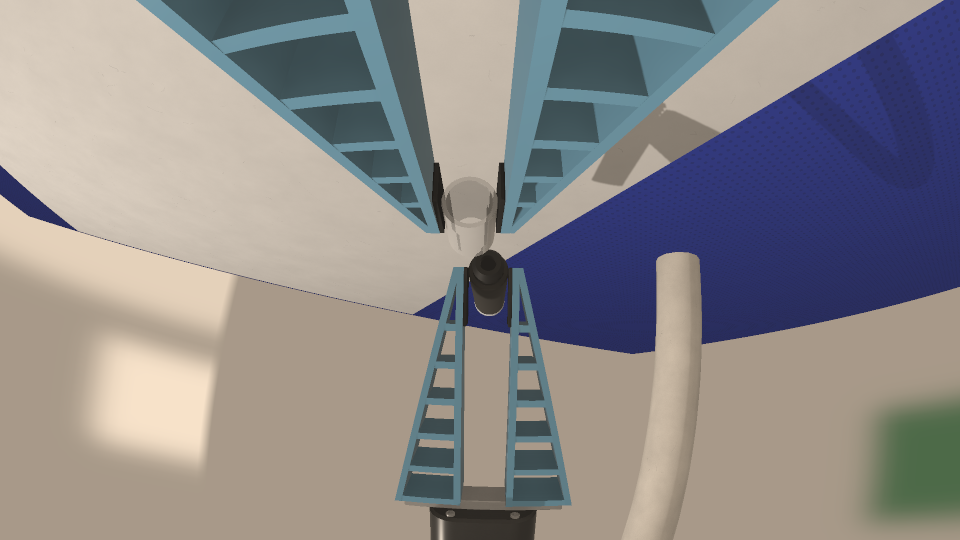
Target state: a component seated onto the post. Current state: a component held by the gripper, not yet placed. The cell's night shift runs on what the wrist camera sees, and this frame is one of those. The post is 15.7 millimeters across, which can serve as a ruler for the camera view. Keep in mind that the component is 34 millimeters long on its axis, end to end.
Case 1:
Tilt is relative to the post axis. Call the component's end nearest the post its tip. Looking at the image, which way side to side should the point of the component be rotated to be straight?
Right

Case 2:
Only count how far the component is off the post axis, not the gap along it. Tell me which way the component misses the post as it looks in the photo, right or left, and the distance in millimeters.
Left, 6 millimeters

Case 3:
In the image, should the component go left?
No

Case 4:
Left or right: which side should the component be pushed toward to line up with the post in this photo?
right

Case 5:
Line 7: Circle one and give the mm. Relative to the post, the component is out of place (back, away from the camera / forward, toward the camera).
Back, away from the camera, 5 mm
